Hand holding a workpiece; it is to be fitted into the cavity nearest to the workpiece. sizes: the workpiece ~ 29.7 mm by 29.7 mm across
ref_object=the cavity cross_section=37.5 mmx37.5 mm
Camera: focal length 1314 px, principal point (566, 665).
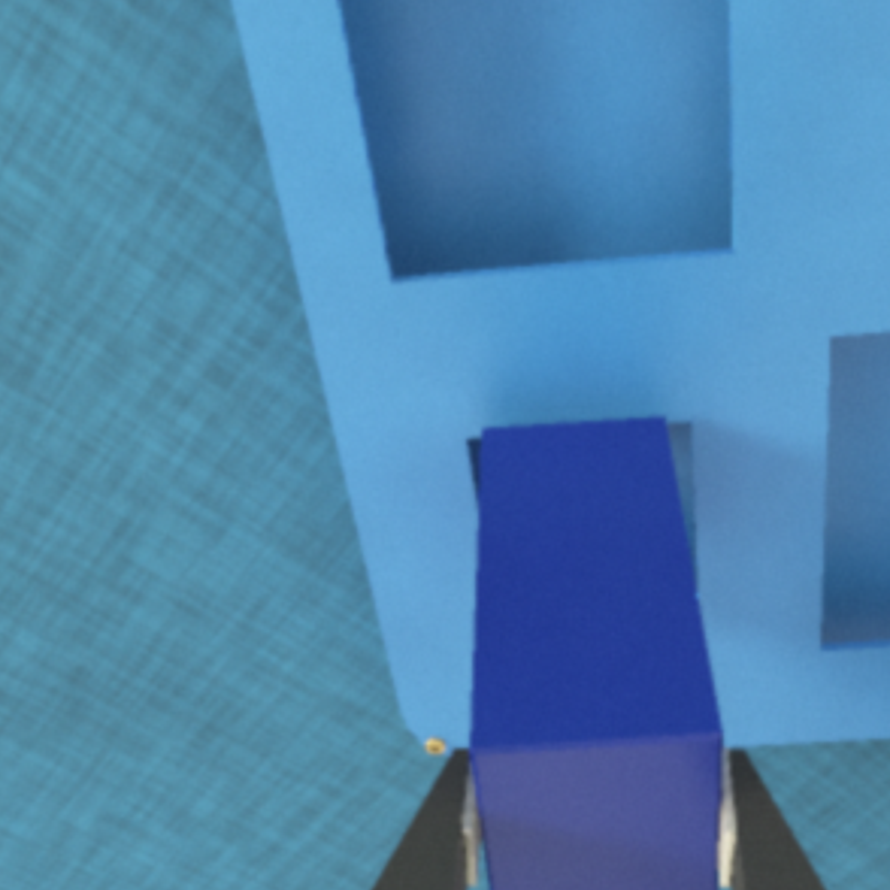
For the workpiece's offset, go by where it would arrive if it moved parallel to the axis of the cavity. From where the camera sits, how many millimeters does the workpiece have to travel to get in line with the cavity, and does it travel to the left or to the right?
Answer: 2 mm, to the right
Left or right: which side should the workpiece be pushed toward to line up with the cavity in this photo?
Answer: right
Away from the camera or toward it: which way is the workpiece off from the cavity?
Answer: toward
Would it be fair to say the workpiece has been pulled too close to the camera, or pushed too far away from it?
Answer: pulled
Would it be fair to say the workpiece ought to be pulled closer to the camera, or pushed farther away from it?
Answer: pushed
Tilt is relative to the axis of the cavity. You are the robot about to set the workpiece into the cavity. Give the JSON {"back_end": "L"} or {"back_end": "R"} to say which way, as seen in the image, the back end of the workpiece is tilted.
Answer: {"back_end": "R"}
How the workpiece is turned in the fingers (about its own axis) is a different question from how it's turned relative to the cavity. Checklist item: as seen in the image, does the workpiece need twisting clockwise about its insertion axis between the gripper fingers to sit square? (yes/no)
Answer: Yes
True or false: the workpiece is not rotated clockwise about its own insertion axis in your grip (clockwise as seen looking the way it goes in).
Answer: True
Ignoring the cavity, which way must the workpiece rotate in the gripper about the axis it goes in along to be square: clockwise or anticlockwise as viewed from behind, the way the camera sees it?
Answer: clockwise
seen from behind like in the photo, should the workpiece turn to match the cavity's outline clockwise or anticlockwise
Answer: anticlockwise
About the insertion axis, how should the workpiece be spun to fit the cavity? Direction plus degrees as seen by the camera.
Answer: CCW 2°
